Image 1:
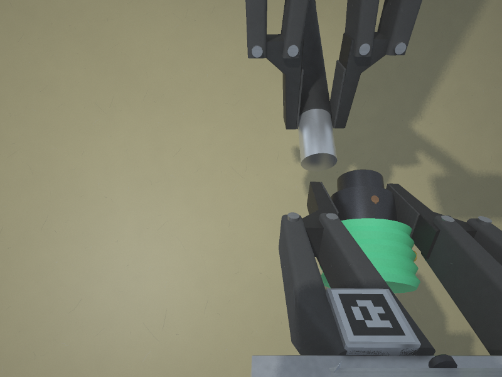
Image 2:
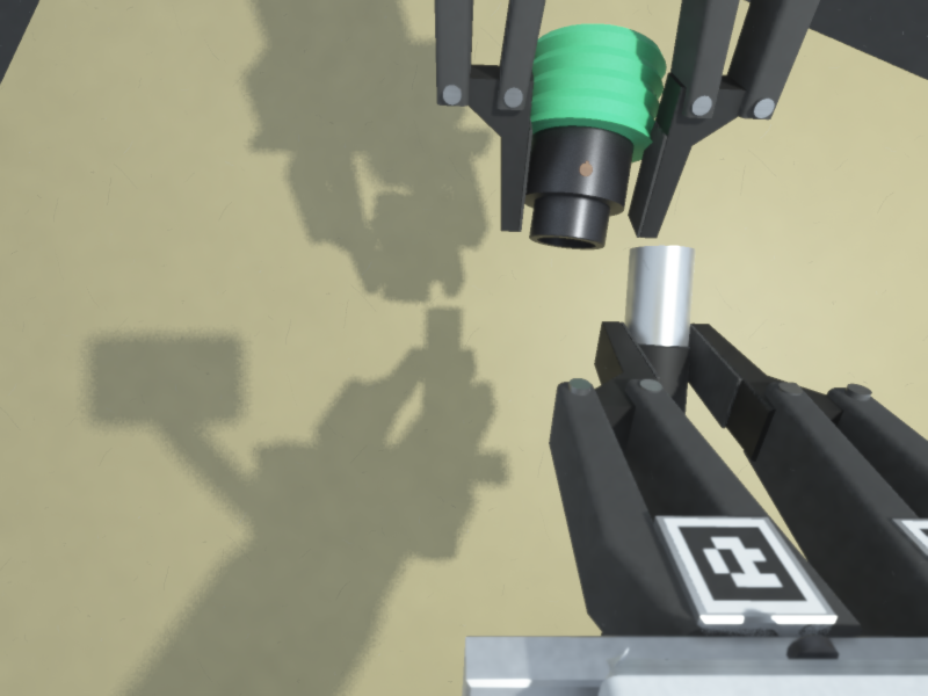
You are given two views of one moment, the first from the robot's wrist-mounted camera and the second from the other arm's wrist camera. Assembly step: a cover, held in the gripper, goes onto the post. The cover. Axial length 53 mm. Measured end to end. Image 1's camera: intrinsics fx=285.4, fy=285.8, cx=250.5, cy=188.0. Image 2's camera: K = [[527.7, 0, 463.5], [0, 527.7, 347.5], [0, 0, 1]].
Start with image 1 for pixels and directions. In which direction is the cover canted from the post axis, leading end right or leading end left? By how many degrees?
right, 5 deg
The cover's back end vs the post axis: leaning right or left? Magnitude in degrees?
left, 5 deg
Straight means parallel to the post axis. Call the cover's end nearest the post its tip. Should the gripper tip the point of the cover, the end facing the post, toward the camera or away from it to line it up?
Toward the camera
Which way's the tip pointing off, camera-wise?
Away from the camera.
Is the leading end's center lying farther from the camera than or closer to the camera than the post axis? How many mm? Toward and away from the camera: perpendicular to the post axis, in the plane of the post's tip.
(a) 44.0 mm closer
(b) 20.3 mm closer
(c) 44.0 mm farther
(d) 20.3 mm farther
d
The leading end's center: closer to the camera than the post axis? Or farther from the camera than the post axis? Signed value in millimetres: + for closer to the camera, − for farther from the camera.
-20.3
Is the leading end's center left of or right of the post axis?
right
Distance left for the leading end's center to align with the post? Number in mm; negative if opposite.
18.0
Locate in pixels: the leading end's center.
(359,179)
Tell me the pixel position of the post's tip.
(318,162)
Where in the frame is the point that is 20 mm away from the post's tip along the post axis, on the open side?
(323,200)
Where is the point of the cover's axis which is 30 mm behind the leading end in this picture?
(363,235)
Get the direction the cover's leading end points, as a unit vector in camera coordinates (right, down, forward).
[0.10, -0.90, 0.43]
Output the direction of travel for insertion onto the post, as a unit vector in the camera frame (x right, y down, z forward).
[0.01, -0.90, 0.43]
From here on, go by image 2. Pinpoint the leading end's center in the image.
(566,243)
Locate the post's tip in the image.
(661,249)
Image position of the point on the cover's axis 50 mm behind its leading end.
(592,72)
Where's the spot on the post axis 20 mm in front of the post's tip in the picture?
(667,176)
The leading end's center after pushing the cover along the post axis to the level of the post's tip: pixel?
(565,251)
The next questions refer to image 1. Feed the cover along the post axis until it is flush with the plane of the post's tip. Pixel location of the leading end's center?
(358,175)
